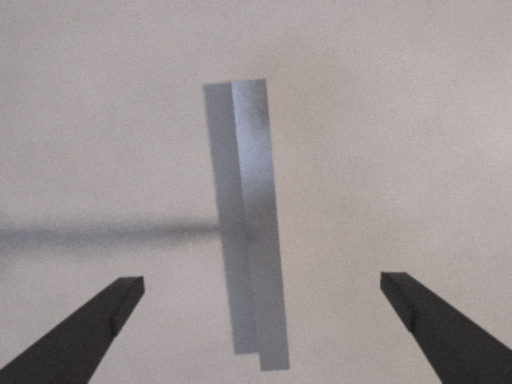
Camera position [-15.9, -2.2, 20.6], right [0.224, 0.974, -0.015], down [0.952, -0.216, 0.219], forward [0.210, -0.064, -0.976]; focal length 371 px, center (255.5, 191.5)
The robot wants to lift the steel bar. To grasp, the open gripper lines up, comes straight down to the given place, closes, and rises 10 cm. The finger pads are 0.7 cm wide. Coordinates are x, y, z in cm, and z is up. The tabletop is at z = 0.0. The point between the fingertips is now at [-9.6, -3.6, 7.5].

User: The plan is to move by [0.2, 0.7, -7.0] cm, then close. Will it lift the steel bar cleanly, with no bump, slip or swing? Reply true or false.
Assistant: true

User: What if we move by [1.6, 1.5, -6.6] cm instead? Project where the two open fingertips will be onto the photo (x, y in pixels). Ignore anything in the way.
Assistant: [214, 249] and [374, 246]
